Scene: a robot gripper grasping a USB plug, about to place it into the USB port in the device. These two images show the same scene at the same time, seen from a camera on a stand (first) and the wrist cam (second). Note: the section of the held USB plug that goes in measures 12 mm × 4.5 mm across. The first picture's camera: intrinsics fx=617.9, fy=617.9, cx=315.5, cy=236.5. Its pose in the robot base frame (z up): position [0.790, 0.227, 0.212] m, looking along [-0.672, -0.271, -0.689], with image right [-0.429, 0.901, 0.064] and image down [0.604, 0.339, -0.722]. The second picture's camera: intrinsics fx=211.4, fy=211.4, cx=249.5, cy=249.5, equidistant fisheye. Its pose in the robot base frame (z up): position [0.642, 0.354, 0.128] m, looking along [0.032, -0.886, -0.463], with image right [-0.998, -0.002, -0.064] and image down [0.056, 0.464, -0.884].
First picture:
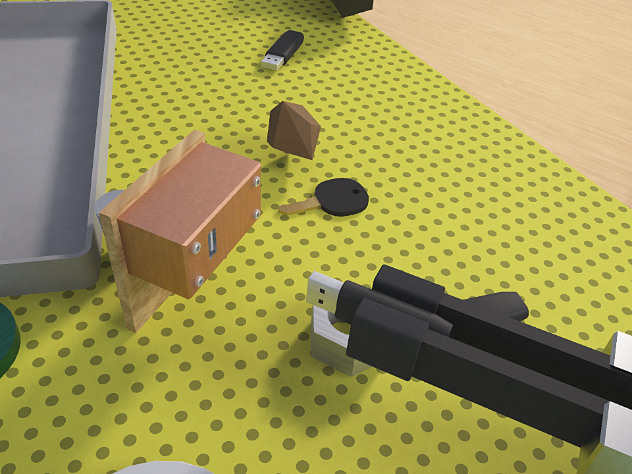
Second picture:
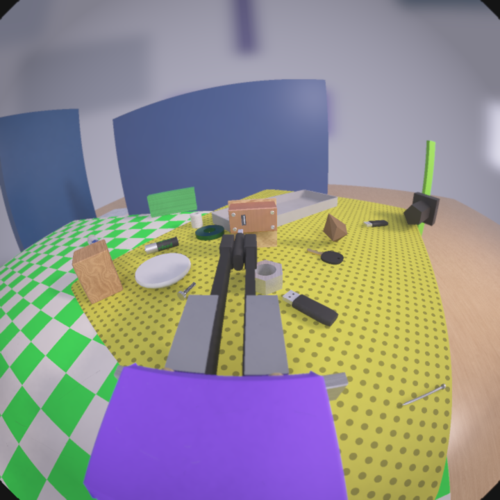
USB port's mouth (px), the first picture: (212, 243)
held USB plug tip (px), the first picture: (309, 286)
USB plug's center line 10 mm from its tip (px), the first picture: (335, 296)
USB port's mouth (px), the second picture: (243, 220)
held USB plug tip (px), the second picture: (240, 235)
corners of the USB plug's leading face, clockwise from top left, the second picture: (238, 229), (243, 229), (243, 240), (238, 240)
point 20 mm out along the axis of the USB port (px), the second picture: (243, 226)
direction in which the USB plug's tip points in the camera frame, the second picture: [0.00, -0.47, 0.88]
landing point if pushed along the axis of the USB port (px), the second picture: (242, 220)
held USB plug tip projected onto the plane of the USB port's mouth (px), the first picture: (210, 246)
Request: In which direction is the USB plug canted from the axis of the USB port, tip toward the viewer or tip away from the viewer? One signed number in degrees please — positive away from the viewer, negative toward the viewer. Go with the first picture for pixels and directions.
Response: 0
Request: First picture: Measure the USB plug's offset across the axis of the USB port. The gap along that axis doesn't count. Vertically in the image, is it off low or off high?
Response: Low
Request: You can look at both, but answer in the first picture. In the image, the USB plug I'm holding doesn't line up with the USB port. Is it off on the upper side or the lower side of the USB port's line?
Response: lower
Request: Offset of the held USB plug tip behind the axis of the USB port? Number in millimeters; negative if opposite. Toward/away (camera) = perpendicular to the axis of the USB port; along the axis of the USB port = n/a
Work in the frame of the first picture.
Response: -0.7
